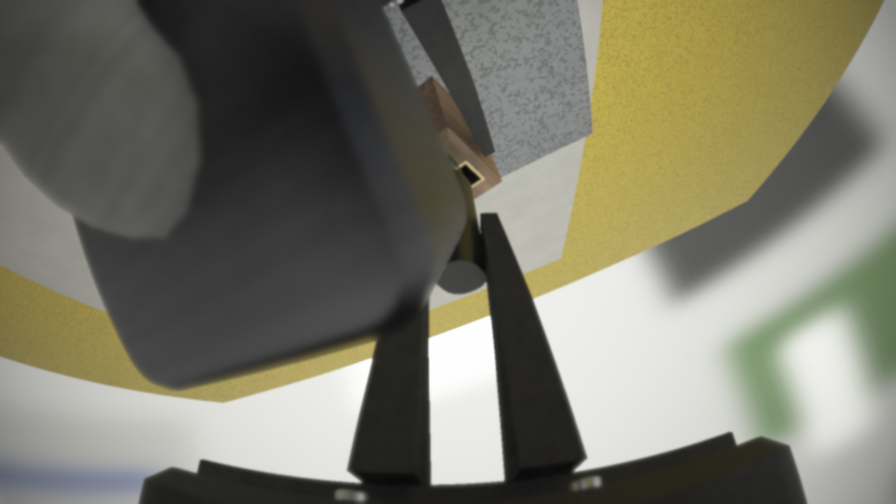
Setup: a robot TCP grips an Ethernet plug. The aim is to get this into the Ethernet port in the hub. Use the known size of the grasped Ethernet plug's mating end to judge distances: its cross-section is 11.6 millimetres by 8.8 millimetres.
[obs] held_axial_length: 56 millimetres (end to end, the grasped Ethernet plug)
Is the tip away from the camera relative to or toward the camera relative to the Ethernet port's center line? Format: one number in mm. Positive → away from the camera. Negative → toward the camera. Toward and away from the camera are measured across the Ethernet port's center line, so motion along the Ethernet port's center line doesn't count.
-11
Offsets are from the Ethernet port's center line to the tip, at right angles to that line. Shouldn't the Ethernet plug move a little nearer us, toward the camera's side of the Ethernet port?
No
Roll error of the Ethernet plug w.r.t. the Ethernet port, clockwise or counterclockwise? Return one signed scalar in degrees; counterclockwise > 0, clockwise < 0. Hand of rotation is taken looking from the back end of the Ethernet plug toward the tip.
-5.1
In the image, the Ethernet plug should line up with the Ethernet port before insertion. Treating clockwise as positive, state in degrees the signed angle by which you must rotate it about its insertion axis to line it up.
-5.1°
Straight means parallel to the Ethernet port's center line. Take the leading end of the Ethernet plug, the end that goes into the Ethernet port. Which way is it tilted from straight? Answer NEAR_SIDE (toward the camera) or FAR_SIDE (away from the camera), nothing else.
FAR_SIDE
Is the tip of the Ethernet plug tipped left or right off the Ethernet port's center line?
Right
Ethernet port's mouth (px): (467, 175)
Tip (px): (445, 162)
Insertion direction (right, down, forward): [-0.16, -0.79, 0.59]
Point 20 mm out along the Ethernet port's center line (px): (477, 210)
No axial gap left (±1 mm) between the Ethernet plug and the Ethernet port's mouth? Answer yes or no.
Yes
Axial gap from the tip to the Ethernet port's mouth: 1 mm
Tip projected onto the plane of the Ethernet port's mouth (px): (445, 160)
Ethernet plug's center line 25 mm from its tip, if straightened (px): (457, 207)
